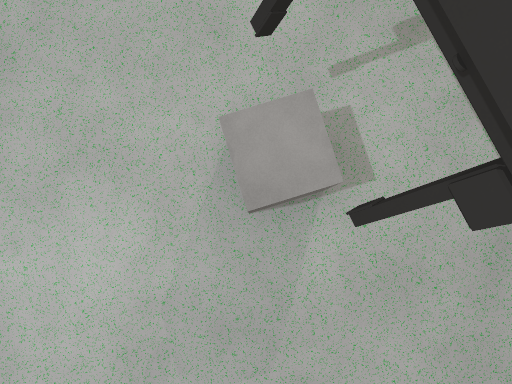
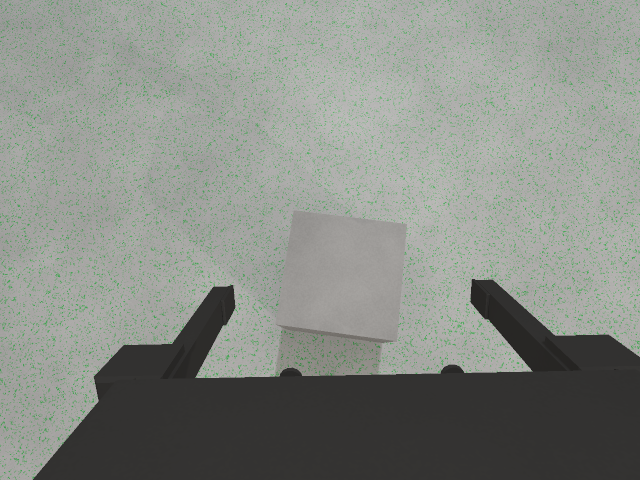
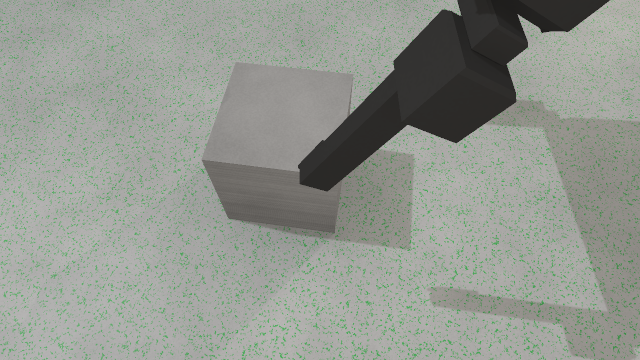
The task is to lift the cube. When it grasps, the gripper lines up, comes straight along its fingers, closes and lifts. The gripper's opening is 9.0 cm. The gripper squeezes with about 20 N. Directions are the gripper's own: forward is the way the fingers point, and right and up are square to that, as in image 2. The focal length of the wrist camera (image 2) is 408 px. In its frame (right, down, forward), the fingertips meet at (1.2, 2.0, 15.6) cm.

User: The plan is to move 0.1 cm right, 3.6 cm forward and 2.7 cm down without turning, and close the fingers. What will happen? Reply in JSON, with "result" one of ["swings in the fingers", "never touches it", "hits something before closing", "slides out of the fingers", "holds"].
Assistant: {"result": "holds"}

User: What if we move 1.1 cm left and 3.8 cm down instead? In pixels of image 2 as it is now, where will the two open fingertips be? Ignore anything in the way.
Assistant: (216, 383) and (438, 379)

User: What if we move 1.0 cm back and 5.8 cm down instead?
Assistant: (241, 443) and (470, 439)
